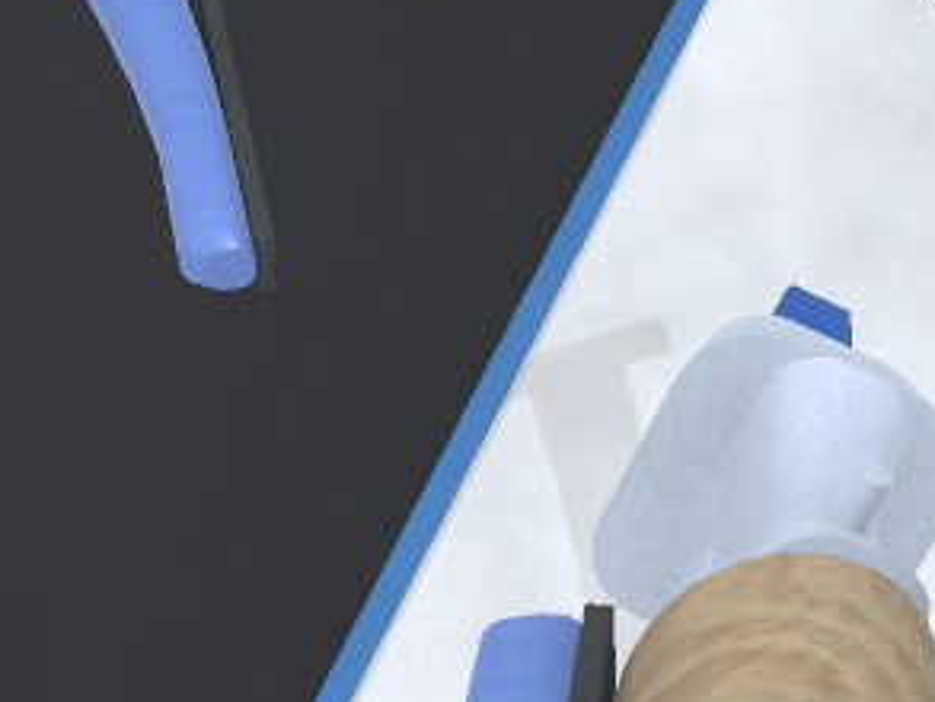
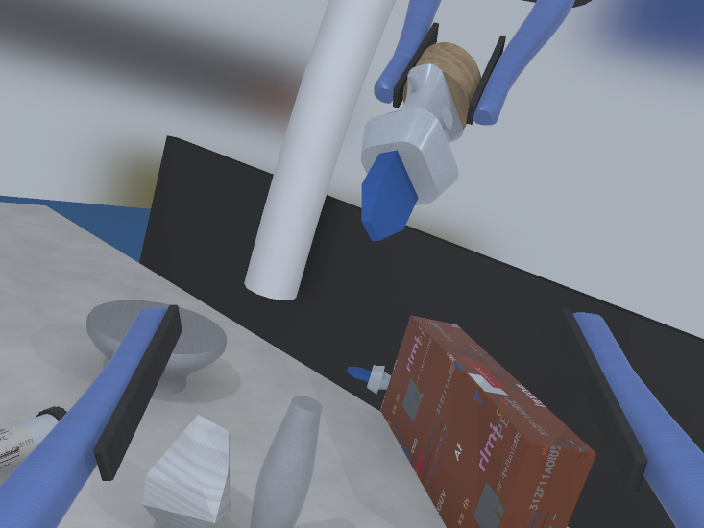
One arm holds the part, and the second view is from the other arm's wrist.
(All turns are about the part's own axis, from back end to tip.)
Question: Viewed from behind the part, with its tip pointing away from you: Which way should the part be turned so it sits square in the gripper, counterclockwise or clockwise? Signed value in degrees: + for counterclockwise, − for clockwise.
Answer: 27
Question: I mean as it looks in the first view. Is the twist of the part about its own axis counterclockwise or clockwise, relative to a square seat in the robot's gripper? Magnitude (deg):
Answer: clockwise, 27 degrees
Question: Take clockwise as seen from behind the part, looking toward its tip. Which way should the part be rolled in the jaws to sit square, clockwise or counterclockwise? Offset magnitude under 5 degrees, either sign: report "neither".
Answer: counterclockwise
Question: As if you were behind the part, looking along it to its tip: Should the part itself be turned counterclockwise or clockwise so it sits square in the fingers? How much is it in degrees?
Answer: counterclockwise, 27 degrees
